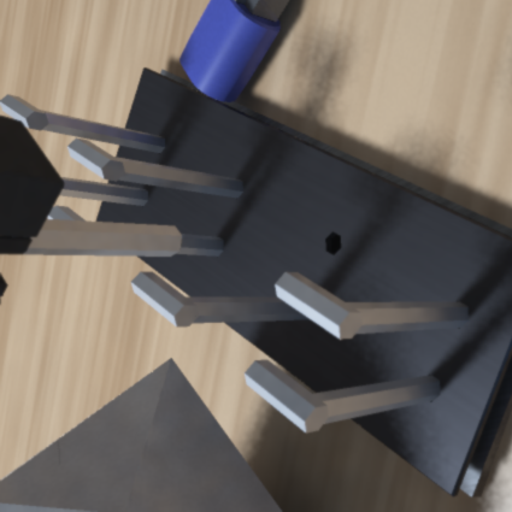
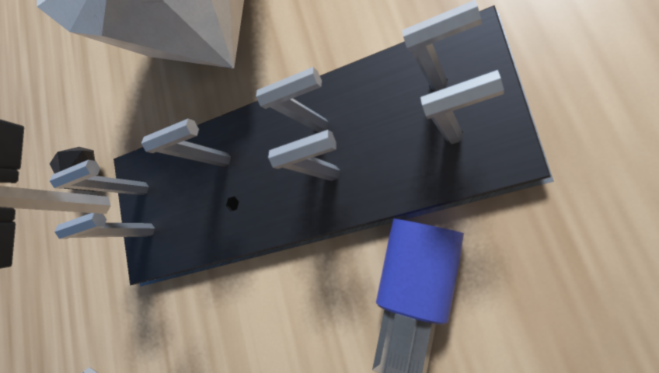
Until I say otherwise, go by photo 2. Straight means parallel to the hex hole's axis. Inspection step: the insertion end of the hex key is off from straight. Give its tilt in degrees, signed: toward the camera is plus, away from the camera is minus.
3°
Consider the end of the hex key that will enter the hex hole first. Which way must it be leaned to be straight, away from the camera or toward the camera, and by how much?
Away from the camera, 3°
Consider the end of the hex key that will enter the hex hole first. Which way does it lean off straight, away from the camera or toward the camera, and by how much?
Toward the camera, 3°
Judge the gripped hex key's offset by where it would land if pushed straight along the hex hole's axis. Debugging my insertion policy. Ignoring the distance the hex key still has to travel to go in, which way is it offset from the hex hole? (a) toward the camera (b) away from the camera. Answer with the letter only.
b
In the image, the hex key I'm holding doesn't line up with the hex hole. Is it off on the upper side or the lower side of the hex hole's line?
lower
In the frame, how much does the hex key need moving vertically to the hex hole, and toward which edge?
2.9 mm, toward the top edge
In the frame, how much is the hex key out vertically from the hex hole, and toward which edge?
2.9 mm, toward the bottom edge
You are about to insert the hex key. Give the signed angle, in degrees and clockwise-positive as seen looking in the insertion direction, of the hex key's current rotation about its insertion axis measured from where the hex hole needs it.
+17°
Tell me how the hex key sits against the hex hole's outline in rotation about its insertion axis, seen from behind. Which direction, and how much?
Clockwise, 17 degrees
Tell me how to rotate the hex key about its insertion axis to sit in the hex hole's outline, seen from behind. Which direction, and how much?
Counterclockwise, 17 degrees
